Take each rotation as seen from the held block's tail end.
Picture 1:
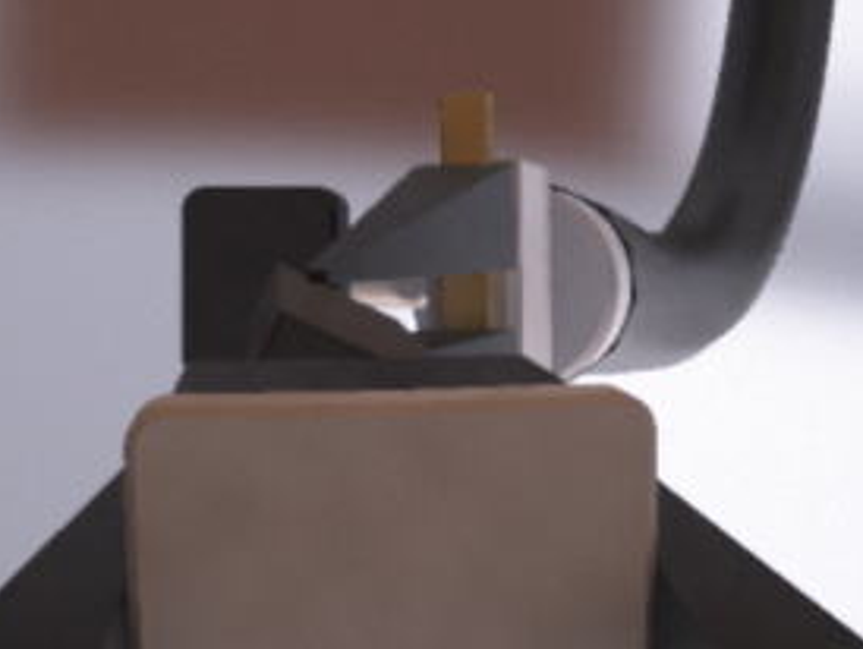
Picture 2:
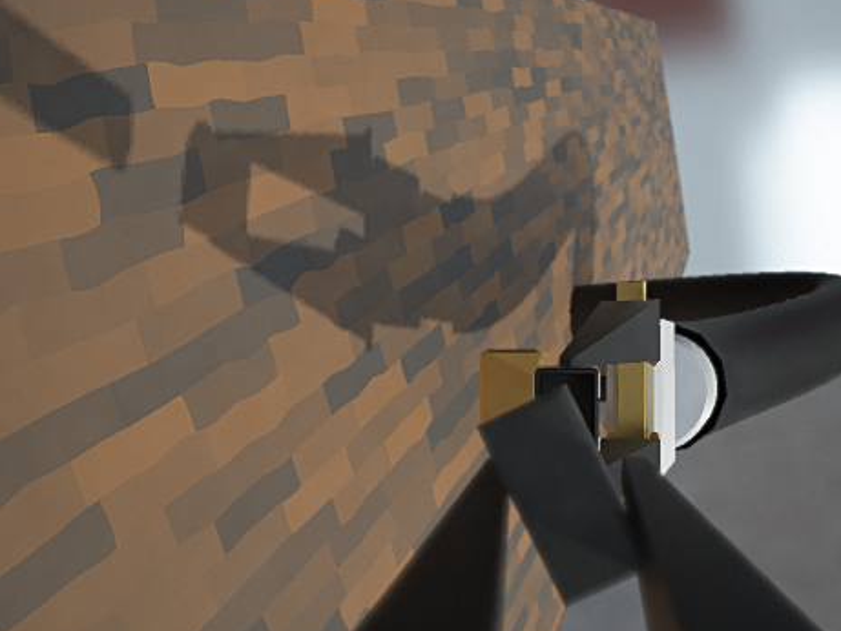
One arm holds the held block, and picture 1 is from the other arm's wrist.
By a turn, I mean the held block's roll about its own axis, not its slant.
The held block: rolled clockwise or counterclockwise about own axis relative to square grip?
counterclockwise

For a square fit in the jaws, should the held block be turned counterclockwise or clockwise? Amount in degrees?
26° clockwise

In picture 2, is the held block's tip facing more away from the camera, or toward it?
away
